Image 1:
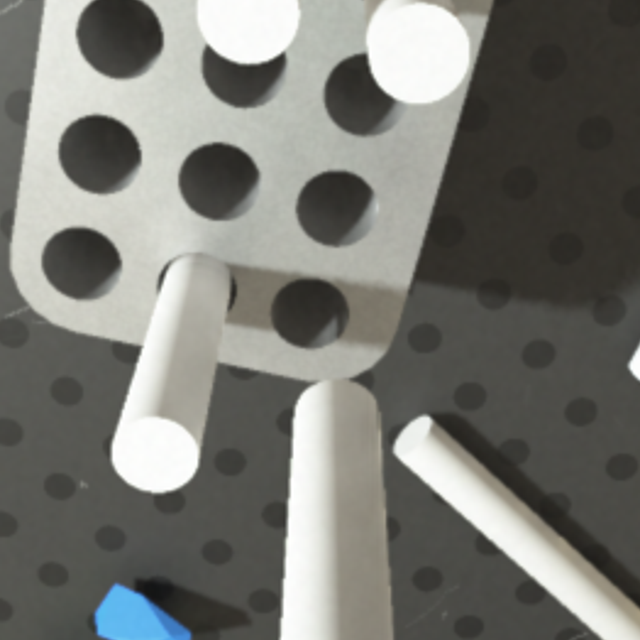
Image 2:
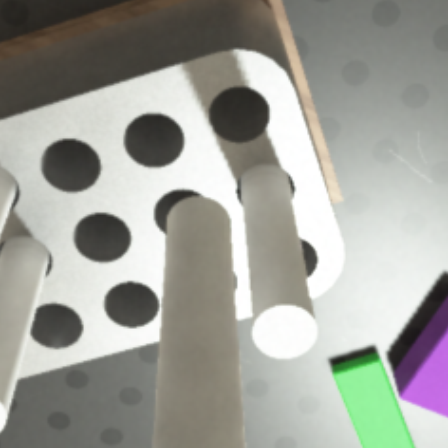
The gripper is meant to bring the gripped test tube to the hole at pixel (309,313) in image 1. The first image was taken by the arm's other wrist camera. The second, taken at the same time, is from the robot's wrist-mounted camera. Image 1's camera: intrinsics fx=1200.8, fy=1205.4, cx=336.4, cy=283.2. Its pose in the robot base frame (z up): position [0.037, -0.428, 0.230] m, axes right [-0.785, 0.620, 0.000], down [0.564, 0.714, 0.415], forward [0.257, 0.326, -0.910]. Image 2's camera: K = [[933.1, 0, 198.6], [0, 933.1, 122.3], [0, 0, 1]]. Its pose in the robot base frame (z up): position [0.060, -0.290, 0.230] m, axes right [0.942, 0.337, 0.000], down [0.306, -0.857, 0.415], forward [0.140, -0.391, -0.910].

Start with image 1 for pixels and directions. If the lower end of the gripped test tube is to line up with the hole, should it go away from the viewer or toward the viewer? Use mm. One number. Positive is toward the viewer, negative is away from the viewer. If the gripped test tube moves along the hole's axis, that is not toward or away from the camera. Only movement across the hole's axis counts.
-7.4
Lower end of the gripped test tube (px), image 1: (337, 412)
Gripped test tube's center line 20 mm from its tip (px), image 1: (337, 501)
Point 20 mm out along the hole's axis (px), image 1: (307, 372)
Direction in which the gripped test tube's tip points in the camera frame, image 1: [0.00, -0.41, 0.91]
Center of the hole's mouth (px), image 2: (239, 114)
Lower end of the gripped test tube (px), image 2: (199, 221)
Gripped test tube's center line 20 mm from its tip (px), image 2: (199, 290)
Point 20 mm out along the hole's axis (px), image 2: (243, 157)
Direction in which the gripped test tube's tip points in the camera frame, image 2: [0.00, -0.41, 0.91]
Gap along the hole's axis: 44.1 mm
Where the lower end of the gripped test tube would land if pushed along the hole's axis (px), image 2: (199, 114)
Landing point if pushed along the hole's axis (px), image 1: (337, 274)
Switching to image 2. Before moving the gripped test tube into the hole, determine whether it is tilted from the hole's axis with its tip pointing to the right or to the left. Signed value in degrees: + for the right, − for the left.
0
